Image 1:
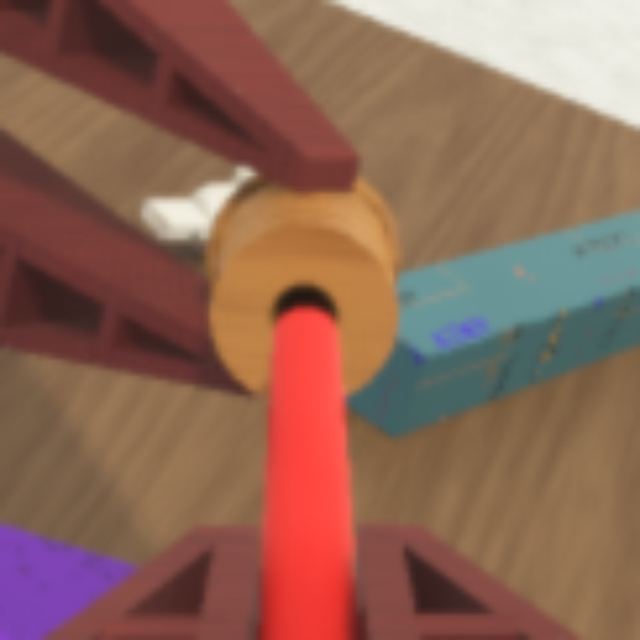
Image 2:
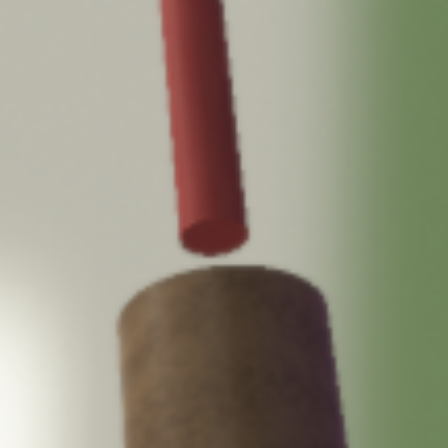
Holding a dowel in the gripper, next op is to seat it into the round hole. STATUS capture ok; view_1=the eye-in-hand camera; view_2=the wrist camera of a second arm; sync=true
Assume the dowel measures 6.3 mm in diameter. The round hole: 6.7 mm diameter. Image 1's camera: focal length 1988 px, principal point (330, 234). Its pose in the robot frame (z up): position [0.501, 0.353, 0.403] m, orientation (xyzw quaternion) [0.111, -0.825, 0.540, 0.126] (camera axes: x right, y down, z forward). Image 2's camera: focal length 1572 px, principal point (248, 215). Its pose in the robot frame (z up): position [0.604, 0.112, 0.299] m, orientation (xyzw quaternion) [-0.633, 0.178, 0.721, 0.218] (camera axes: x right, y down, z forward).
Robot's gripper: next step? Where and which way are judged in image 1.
It's lined up and straight, so guide it straight in.
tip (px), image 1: (305, 340)
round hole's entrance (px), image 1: (304, 316)
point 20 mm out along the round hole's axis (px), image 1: (304, 375)
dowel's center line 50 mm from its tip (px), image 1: (307, 539)
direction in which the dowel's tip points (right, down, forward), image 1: [-0.02, -0.23, 0.97]
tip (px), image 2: (214, 237)
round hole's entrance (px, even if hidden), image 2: (222, 320)
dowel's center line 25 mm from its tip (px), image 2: (193, 26)
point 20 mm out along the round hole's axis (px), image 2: (204, 137)
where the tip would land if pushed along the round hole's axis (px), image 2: (222, 321)
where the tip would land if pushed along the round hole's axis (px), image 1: (305, 316)
